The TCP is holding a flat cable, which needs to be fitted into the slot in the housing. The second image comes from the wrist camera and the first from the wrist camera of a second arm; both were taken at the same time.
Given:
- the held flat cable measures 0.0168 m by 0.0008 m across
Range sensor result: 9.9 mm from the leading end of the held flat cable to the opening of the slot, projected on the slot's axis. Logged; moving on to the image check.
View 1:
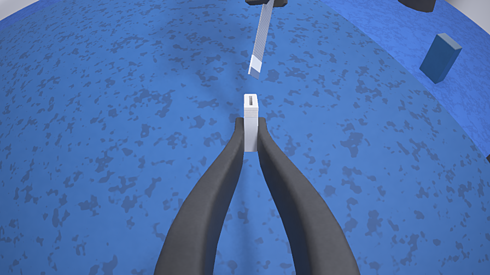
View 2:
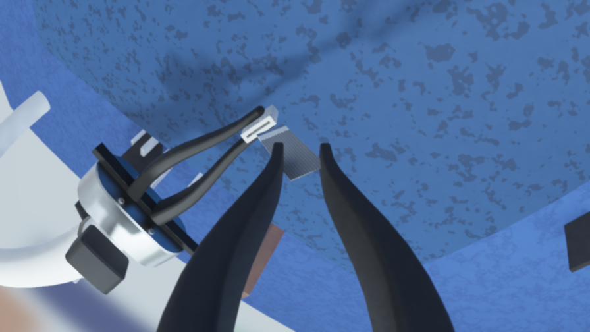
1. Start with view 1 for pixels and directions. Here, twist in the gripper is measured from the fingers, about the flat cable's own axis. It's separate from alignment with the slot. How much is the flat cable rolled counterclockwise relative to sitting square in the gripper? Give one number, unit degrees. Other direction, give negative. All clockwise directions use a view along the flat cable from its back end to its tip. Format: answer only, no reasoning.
16
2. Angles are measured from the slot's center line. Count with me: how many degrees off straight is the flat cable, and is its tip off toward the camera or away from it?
19 degrees, toward the camera.
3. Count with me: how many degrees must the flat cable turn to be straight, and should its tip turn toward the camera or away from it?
19 degrees, away from the camera.
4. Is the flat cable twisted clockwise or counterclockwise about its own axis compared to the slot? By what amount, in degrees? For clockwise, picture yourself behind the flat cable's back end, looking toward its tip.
clockwise, 20°
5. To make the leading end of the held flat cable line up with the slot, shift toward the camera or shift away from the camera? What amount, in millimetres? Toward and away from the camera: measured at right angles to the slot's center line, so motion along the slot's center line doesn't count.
toward, 9 mm
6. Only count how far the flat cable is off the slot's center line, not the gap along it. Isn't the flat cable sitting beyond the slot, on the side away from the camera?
Yes
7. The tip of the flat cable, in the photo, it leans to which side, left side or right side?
left
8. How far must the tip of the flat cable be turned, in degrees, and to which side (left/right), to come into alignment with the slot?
11 degrees, right
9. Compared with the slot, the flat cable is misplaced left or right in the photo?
Right
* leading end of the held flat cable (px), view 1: [253, 76]
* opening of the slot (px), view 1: [250, 99]
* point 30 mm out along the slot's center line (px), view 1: [251, 40]
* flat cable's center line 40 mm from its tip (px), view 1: [267, 7]
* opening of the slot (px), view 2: [258, 129]
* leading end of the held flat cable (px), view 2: [270, 129]
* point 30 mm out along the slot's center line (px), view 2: [251, 150]
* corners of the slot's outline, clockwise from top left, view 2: [245, 136], [268, 120], [270, 122], [247, 138]
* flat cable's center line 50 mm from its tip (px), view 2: [303, 166]
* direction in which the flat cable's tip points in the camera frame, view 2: [-0.36, -0.41, 0.84]
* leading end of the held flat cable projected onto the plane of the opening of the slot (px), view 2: [271, 123]
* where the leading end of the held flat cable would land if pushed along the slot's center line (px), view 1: [253, 95]
